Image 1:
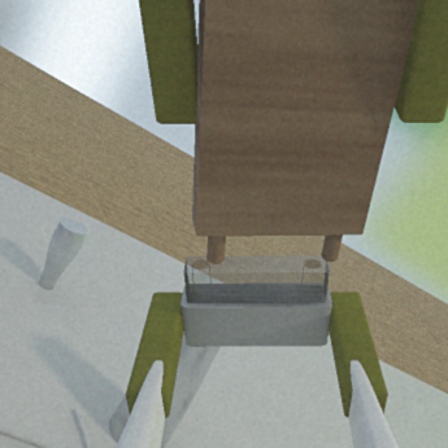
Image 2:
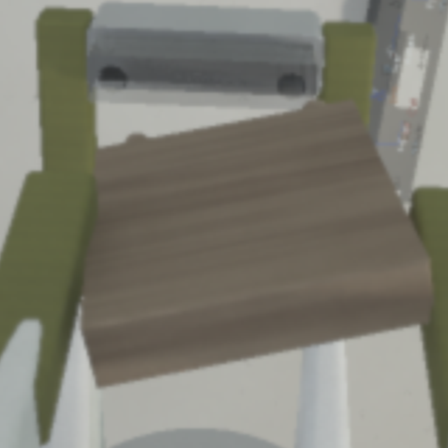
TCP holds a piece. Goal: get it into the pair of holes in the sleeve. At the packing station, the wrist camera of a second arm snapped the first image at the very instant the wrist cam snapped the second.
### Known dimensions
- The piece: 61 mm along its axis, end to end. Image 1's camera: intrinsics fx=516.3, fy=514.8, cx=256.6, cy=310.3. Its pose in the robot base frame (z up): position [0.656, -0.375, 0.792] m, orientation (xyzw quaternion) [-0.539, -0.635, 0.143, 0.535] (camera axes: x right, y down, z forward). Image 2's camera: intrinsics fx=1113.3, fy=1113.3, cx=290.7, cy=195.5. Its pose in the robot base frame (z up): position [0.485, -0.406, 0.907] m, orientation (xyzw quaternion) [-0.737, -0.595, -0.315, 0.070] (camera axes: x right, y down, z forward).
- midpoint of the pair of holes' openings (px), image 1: [256, 264]
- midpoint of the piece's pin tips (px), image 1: [273, 260]
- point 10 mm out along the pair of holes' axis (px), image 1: [256, 230]
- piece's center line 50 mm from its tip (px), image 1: [304, 36]
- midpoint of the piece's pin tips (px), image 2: [226, 126]
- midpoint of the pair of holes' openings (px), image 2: [202, 83]
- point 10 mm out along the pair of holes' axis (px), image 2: [198, 106]
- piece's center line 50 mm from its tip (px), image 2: [253, 277]
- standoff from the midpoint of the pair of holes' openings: 4.7 mm
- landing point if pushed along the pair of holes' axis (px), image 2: [227, 115]
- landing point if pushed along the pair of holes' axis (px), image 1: [273, 275]

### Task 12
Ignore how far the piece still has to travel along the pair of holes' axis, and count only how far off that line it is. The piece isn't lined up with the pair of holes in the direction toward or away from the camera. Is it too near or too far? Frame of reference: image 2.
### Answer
Too far

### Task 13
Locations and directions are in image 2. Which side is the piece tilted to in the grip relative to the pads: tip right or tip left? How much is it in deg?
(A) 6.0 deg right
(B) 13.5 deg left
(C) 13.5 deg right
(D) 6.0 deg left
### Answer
D

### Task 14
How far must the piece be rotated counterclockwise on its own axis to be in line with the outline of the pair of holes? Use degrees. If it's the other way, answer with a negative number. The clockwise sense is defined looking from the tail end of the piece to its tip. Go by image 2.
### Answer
-11.6

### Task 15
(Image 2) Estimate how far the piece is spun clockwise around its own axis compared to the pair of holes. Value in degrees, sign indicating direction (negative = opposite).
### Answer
-11.6

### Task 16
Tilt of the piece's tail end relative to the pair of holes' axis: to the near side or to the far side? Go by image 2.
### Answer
near side

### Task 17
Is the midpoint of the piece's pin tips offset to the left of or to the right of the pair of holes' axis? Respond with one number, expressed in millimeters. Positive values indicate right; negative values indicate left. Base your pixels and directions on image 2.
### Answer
4.7

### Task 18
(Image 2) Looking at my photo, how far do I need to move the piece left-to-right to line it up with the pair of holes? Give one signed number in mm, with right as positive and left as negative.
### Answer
-4.7 mm

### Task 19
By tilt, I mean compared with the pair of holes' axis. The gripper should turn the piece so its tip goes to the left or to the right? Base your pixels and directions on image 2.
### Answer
So the tip goes to the right.

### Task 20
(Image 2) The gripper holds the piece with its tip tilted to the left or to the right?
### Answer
The tip is tilted to the left.

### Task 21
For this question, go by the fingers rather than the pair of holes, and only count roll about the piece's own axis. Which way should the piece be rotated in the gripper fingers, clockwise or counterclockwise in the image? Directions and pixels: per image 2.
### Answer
Clockwise

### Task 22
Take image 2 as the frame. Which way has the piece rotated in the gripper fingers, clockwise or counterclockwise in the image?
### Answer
Counterclockwise
